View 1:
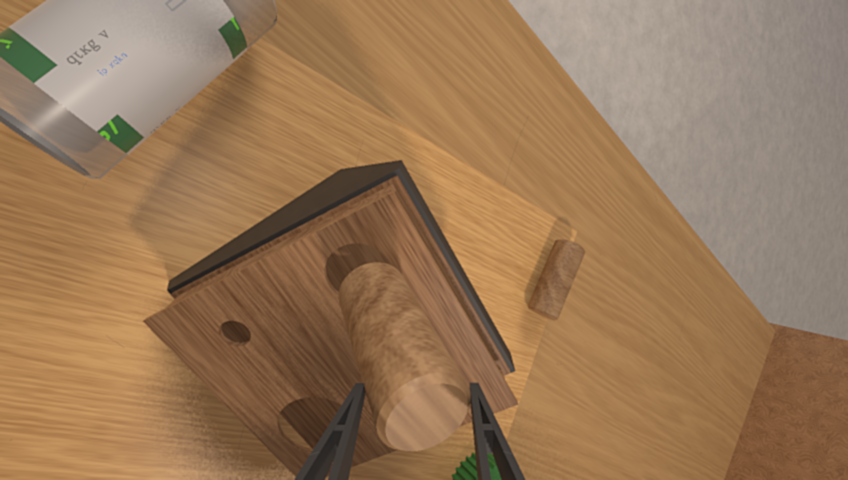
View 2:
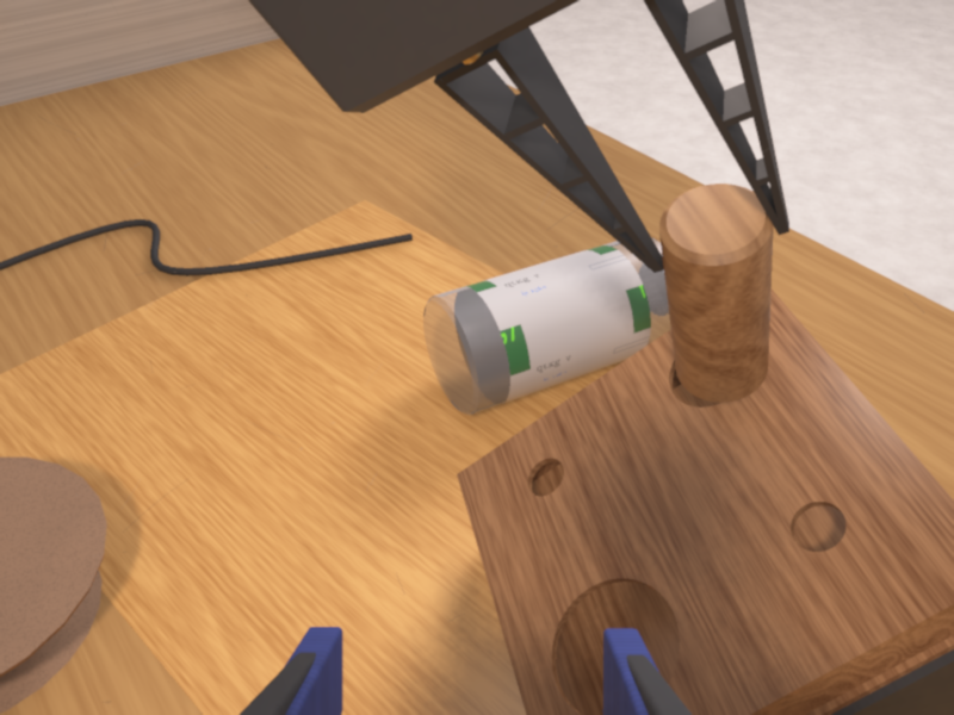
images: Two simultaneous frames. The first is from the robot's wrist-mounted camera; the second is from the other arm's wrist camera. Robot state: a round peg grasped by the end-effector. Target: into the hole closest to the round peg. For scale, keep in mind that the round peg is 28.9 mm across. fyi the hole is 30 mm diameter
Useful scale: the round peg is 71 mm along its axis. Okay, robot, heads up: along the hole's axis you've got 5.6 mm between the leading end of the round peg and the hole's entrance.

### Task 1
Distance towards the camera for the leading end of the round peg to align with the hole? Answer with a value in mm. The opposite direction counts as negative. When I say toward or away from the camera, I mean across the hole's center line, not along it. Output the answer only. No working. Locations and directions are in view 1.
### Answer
2.6

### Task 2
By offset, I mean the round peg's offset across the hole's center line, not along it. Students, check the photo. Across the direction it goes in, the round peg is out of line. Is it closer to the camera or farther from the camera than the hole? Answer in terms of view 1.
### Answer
Farther

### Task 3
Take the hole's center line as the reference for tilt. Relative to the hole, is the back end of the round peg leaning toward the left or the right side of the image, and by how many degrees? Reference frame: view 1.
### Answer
Toward the right side, 20 degrees

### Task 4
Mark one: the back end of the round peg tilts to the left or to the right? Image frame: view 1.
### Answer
right

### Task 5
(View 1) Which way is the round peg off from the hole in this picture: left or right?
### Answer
right

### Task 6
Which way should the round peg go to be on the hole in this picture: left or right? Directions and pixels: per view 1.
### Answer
left
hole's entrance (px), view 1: x=358, y=274
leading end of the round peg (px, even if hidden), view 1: x=371, y=290
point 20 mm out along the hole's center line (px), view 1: x=350, y=299
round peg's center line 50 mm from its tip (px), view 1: x=406, y=368
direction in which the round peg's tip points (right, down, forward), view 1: [-0.35, -0.40, 0.85]
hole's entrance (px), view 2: x=710, y=368
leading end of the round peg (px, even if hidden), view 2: x=721, y=367
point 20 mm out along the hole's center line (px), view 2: x=686, y=335
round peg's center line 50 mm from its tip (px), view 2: x=717, y=269
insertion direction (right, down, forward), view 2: [0.56, 0.54, 0.63]
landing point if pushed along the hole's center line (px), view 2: x=728, y=376
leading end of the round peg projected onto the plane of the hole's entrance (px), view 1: x=373, y=283

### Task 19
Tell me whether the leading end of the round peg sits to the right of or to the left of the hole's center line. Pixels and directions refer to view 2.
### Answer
right

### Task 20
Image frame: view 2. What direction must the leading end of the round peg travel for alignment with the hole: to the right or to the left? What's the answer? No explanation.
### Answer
left
